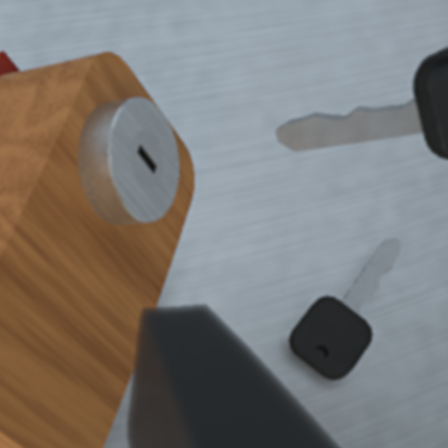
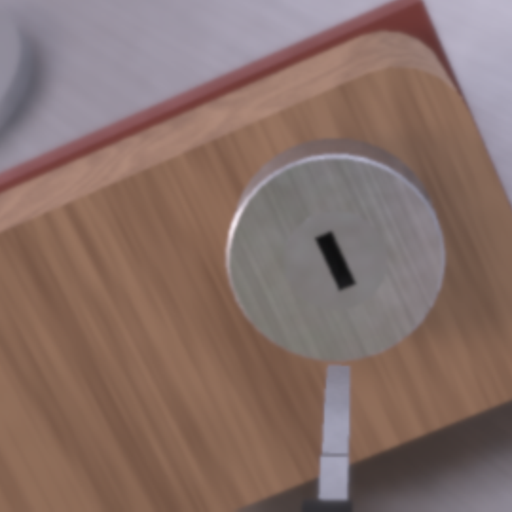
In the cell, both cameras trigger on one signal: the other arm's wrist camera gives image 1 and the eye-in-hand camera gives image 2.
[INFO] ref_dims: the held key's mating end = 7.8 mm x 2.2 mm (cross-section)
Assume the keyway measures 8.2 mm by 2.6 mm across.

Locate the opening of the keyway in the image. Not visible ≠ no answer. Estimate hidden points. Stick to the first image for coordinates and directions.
[147, 159]
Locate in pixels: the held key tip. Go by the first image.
[278, 134]
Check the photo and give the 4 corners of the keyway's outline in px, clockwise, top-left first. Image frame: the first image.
[140, 143], [156, 166], [153, 174], [136, 152]
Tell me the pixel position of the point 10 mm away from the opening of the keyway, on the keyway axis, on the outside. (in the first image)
[184, 154]
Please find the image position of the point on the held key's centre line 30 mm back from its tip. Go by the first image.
[416, 112]
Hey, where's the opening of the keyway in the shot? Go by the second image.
[335, 260]
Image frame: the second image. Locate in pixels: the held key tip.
[339, 376]
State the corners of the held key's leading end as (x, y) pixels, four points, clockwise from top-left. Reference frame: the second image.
[328, 365], [350, 365], [350, 387], [328, 386]
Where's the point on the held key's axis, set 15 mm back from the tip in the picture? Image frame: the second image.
[335, 465]
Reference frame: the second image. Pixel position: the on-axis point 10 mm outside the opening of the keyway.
[335, 291]
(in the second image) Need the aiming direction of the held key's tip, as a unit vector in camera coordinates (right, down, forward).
[0.04, -0.18, 0.98]
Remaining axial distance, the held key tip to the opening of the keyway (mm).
33.2 mm
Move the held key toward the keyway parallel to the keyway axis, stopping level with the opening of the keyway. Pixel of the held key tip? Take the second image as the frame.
[337, 253]
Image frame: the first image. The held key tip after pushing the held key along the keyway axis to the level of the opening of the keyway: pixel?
[146, 154]
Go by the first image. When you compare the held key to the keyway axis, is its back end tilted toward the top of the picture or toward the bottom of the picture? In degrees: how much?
down, 1°
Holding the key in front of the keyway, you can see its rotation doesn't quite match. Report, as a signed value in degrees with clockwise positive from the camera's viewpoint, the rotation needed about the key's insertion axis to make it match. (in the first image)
-24 degrees
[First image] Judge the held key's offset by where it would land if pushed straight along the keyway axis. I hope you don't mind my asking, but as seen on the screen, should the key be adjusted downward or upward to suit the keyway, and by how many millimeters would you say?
Downward, 1.1 mm
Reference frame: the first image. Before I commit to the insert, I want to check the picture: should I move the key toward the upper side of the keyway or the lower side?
Move it toward the lower side in the picture.
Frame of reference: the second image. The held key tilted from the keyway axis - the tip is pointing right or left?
right
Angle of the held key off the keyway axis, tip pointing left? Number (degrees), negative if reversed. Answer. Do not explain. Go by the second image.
-2
